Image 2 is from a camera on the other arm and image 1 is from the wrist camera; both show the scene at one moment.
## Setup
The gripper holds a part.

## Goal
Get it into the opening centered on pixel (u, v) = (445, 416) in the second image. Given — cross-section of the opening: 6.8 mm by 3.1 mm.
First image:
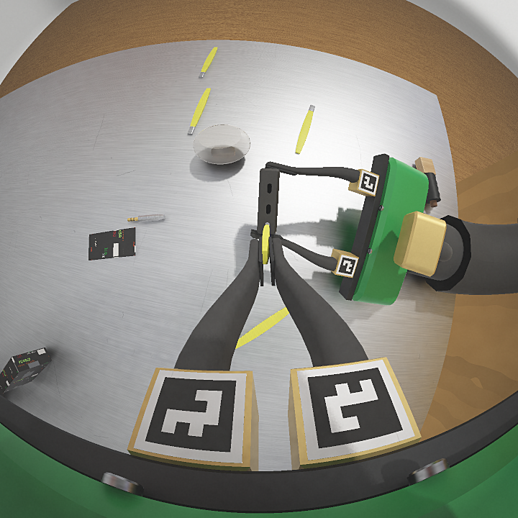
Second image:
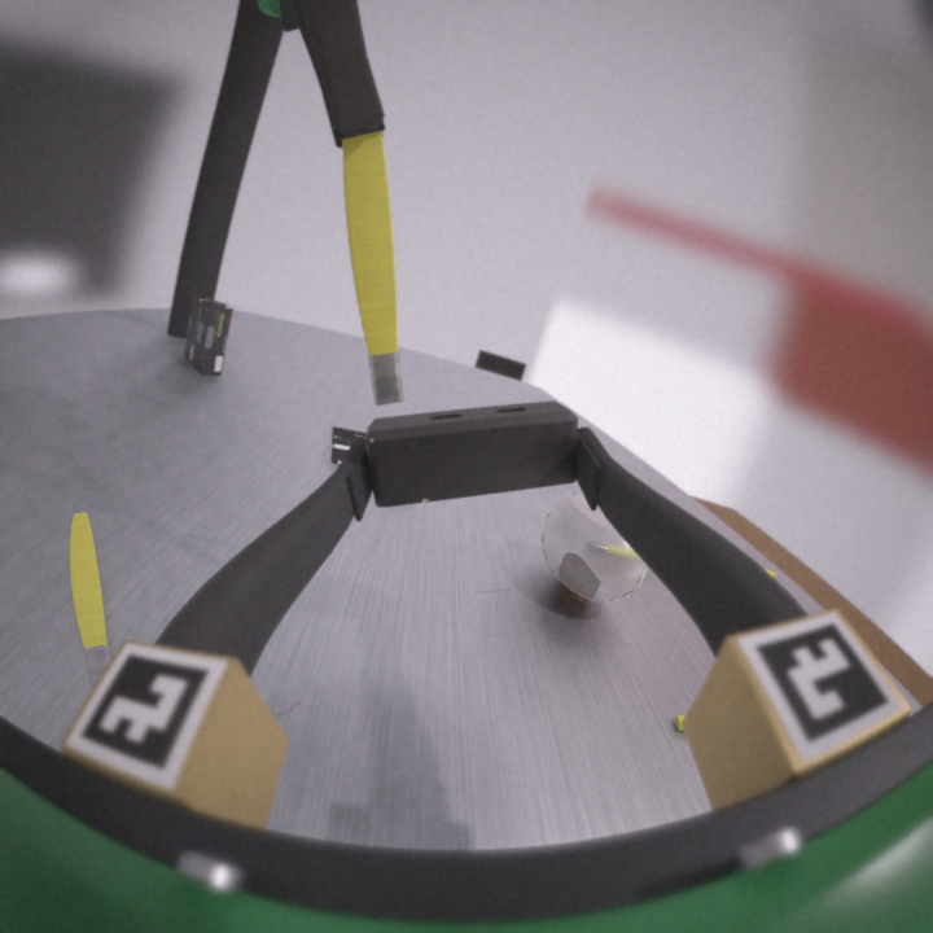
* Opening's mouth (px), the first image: (268, 209)
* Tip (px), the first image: (267, 226)
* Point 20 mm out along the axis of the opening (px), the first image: (269, 211)
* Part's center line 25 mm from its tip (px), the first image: (266, 233)
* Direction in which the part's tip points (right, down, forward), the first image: [0.04, -0.30, 0.95]
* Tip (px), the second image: (389, 402)
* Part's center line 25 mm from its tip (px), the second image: (374, 281)
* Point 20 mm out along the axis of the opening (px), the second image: (438, 320)
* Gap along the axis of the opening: 4.2 mm
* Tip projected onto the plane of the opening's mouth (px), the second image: (391, 422)
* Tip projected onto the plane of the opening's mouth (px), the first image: (267, 226)

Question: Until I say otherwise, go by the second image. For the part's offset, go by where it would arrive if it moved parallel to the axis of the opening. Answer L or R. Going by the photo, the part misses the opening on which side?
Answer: L

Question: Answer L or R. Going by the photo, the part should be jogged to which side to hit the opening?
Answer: R

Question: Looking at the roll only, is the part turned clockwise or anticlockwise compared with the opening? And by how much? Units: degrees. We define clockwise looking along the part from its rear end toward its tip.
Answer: Anticlockwise, 6°

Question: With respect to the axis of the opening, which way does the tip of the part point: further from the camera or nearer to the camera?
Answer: Nearer

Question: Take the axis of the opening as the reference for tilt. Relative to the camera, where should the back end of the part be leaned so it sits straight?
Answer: Toward the camera

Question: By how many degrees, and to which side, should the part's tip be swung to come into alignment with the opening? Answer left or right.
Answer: 2 degrees, left

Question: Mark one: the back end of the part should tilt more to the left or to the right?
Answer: right
